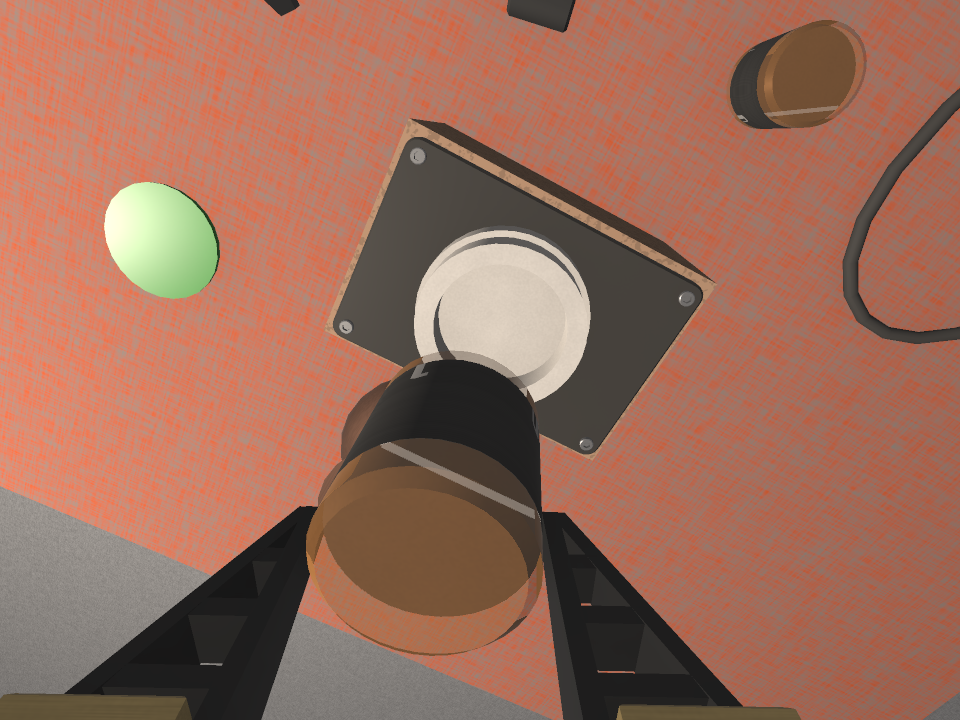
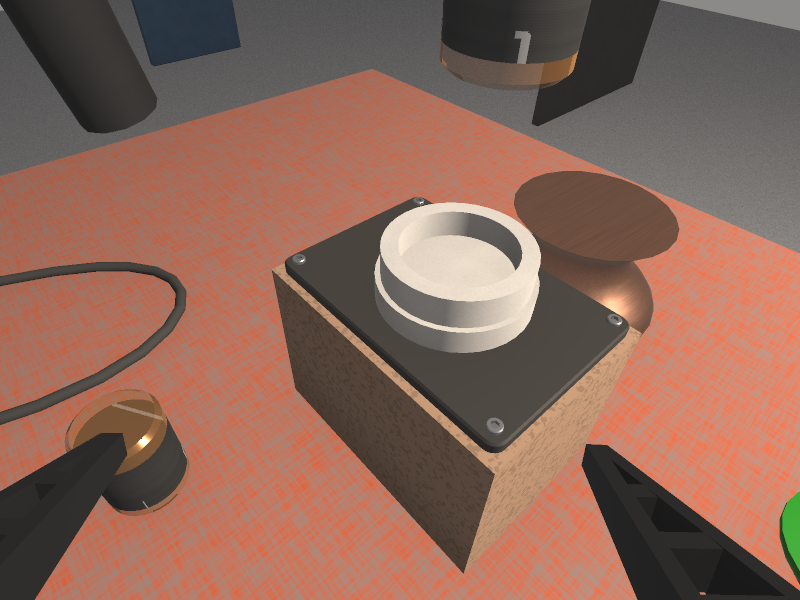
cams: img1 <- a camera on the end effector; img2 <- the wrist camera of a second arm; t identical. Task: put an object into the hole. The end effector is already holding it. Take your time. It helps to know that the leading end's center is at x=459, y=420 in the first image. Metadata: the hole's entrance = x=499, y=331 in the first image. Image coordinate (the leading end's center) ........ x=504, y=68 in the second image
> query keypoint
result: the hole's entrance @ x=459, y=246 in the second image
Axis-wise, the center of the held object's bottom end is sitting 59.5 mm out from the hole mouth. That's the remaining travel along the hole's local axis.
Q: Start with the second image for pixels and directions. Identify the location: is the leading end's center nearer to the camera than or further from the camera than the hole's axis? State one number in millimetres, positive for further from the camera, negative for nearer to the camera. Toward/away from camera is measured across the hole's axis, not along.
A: -2
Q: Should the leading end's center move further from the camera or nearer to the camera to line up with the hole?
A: Further
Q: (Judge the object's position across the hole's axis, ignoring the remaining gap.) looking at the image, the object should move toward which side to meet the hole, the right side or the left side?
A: the left side
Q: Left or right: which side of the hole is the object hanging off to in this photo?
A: right
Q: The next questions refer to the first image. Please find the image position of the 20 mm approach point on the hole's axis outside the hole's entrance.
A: x=496, y=354
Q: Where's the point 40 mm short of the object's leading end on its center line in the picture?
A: x=425, y=554
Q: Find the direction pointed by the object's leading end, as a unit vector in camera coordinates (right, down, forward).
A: [0.09, -0.38, 0.92]
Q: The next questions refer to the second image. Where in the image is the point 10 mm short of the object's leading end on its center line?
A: x=511, y=25
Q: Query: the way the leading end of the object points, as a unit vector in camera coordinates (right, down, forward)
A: [-0.02, 0.72, 0.69]
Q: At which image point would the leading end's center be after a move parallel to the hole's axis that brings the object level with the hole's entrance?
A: x=475, y=251
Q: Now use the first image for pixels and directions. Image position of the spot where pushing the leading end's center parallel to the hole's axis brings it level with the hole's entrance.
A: x=482, y=328
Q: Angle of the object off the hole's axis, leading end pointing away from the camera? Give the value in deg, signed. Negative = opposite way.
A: 0.0
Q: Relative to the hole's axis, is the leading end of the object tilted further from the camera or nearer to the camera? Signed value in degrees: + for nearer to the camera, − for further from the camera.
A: 0.0
